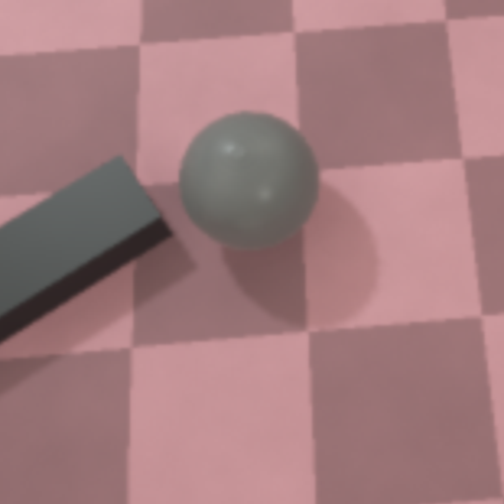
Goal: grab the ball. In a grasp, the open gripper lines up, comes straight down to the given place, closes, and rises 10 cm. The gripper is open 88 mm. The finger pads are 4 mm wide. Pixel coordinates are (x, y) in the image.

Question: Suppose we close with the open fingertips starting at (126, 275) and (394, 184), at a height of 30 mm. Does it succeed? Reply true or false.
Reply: false
